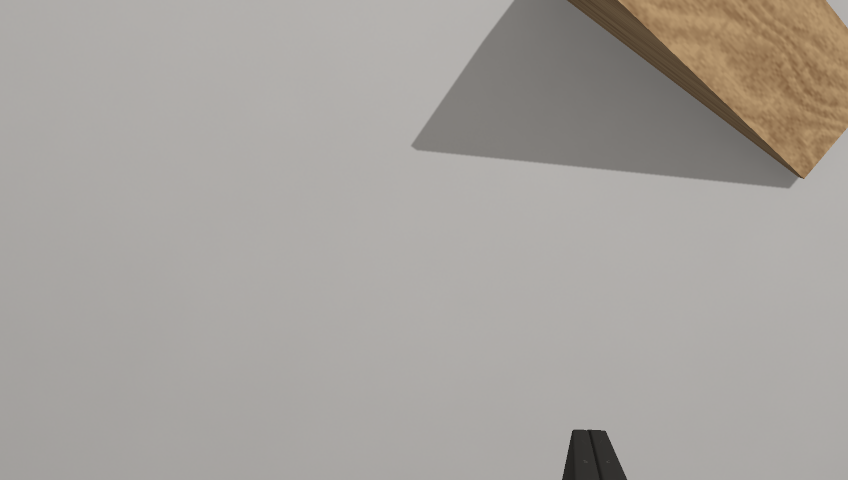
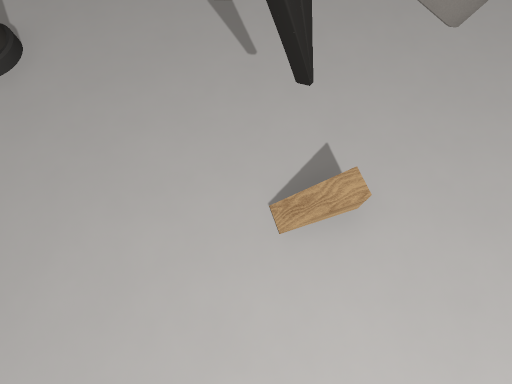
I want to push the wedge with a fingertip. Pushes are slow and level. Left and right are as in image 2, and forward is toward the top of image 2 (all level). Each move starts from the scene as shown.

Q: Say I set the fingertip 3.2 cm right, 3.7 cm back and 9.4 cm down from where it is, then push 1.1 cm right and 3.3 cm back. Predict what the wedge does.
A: It slides, and turns clockwise by about 20° (seen from above).

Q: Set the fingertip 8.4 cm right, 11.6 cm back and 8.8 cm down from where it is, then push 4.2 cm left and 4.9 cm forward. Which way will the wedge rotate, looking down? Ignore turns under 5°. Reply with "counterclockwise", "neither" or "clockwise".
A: counterclockwise

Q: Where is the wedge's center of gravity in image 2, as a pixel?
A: [327, 199]

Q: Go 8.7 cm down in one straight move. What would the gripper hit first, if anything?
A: Nothing

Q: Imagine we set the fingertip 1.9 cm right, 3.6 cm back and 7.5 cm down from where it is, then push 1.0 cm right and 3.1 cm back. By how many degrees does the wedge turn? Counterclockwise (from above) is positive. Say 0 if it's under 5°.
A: 0

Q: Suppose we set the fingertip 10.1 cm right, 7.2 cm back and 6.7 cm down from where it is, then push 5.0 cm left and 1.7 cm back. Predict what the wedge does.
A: It slides, and turns clockwise by about 10° (seen from above).

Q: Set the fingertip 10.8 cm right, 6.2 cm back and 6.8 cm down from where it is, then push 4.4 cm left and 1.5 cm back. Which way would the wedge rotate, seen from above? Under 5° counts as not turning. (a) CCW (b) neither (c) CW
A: b

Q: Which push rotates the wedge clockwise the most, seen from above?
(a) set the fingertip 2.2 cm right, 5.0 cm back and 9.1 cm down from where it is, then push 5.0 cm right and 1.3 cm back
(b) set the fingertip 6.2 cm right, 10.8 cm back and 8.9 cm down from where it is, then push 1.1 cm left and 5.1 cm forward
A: (a)
